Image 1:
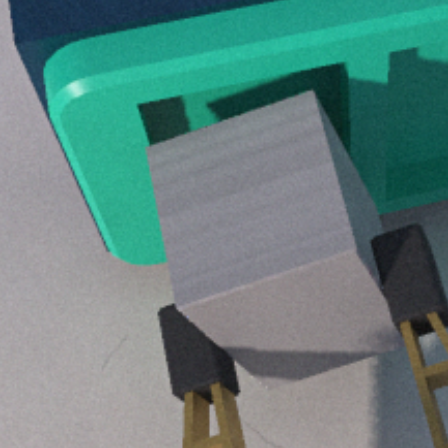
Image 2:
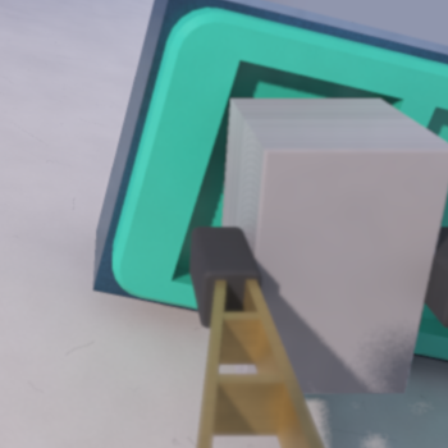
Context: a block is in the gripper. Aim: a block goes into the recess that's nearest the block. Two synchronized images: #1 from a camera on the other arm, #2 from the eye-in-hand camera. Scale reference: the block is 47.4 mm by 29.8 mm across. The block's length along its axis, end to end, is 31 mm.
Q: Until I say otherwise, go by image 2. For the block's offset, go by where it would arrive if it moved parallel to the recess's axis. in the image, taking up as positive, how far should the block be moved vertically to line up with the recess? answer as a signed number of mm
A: +1 mm
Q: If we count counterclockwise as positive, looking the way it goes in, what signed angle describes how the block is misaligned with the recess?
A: 13.3°
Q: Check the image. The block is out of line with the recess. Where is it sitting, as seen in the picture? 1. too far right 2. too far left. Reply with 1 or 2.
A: 1
